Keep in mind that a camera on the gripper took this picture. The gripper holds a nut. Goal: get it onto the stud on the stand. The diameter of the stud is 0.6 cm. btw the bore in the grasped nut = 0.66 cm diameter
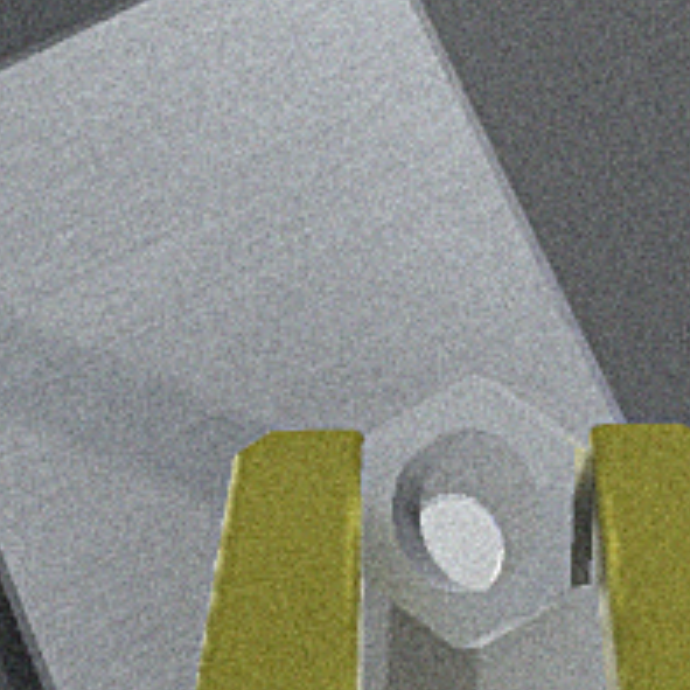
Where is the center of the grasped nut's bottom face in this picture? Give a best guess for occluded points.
[489, 511]

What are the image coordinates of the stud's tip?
[453, 549]

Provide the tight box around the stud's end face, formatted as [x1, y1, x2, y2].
[404, 495, 502, 604]

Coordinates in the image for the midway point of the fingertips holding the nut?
[476, 457]

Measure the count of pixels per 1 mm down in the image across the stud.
18.8

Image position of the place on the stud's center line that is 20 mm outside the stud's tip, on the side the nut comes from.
[469, 550]

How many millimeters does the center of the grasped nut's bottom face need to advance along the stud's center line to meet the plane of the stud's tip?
Hard to tell from nearly end-on: about 29 to 47 mm. A side view would help.

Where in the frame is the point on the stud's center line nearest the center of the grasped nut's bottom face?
[487, 551]

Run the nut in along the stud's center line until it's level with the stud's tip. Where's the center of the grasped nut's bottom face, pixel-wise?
[455, 517]

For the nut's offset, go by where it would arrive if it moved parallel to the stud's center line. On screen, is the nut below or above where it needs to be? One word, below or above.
above

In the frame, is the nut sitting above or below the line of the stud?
Above

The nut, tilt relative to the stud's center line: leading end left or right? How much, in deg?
right, 15°

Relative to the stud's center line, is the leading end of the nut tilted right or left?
right
